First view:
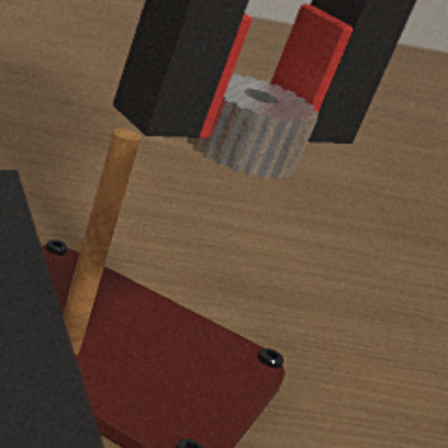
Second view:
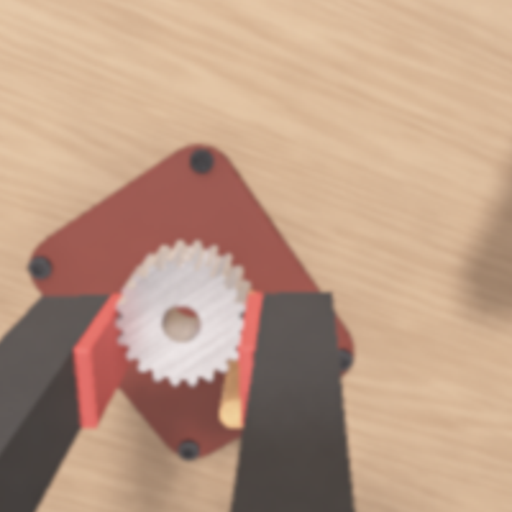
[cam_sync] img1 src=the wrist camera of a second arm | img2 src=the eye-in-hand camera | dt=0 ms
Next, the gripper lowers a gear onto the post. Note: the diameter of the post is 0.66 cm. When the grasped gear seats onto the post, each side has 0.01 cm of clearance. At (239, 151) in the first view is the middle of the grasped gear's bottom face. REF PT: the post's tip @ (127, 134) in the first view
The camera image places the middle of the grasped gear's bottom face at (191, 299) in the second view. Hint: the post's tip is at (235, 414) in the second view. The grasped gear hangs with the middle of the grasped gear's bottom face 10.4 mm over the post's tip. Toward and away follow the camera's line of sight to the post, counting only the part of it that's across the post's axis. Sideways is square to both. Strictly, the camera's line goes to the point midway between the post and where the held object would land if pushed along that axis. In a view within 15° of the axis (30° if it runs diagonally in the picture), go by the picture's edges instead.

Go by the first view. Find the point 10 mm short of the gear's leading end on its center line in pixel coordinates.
(256, 107)
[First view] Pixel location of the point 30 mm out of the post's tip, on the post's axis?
(161, 13)
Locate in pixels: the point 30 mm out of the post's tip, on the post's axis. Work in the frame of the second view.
(224, 502)
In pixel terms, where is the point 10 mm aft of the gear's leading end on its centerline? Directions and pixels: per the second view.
(183, 318)
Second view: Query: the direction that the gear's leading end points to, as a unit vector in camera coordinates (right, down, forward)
[0.00, -0.28, 0.96]
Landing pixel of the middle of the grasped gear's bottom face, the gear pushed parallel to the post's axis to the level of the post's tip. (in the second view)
(197, 279)
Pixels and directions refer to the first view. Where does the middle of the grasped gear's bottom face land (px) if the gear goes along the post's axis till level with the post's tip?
(224, 195)
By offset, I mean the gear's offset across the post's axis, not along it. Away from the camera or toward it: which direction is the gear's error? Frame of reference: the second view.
Toward the camera.
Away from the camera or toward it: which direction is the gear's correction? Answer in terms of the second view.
Away from the camera.
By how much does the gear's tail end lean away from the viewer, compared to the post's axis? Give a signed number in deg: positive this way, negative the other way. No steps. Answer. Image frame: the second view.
-3
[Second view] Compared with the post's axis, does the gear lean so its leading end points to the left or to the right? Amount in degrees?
1° right
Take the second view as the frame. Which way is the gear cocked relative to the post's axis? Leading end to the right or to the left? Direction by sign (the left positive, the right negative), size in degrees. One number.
-1
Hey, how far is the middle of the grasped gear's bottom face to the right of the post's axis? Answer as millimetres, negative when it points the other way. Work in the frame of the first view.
24.0
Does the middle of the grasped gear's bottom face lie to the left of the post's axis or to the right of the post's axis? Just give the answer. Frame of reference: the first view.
Right
